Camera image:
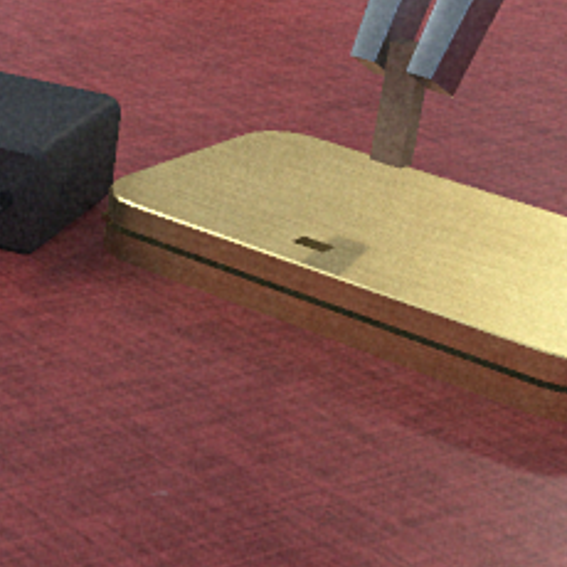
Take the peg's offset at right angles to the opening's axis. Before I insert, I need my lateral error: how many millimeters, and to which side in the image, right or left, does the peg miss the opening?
12.9 mm, right

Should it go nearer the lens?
Yes

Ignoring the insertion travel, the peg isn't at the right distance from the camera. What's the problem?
It's too far from the camera.

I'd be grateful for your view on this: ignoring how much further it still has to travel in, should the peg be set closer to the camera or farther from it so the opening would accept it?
closer
